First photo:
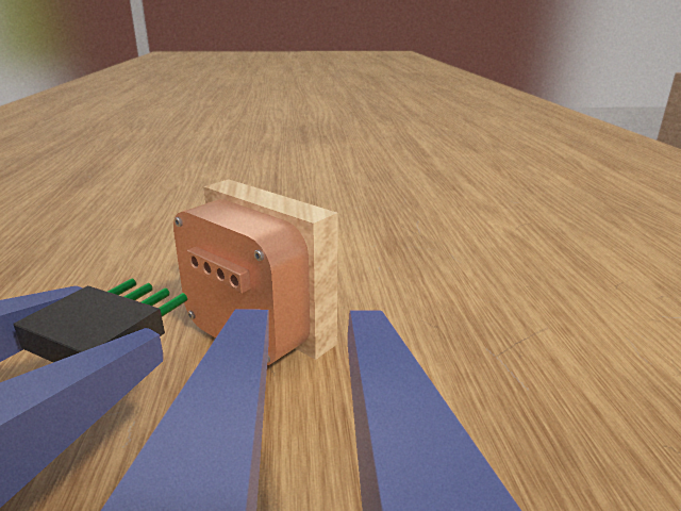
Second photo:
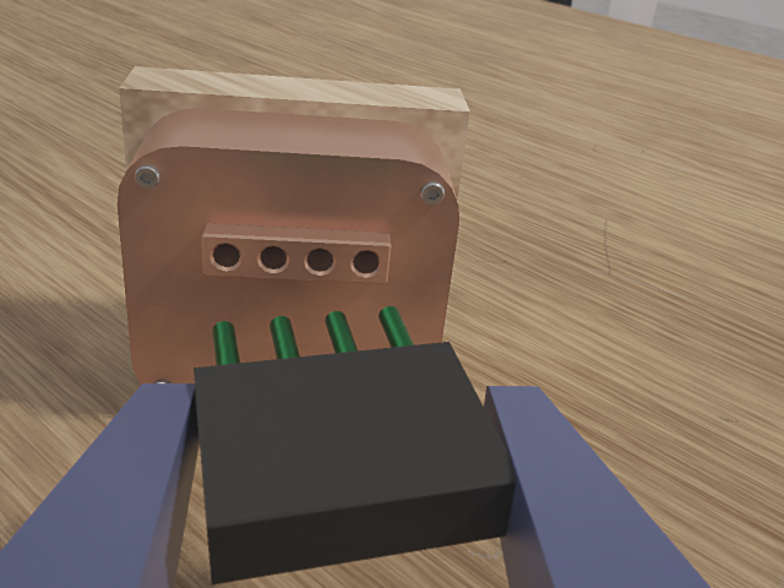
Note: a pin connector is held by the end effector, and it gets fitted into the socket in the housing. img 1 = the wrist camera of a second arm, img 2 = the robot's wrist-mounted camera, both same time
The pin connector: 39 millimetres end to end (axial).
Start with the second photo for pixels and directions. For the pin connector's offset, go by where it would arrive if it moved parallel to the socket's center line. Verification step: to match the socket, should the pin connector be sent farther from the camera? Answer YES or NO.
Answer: YES
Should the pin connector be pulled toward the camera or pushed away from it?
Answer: pushed
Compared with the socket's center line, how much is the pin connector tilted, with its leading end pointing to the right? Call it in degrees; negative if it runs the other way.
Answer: -11
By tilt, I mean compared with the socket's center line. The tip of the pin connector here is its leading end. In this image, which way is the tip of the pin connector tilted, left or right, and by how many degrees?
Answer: Left, 11 degrees
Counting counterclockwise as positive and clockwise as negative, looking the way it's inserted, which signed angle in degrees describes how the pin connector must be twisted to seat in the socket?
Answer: -2°
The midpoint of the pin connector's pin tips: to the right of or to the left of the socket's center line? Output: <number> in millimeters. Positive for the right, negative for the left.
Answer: 2
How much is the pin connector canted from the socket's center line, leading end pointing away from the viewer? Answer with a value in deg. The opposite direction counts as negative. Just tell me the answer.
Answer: 0
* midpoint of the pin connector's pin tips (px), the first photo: (157, 289)
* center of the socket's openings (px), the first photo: (213, 271)
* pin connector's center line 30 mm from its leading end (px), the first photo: (81, 334)
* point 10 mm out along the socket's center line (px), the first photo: (191, 280)
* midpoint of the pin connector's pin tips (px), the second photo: (308, 322)
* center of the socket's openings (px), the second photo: (296, 260)
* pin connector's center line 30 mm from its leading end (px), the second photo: (351, 468)
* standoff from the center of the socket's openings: 25 mm
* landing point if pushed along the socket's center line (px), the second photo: (312, 241)
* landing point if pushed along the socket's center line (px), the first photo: (216, 264)
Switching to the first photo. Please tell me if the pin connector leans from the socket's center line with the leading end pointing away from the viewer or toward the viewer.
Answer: away
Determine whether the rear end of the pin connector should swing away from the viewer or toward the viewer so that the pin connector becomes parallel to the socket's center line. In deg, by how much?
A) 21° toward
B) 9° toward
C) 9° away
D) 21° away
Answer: C
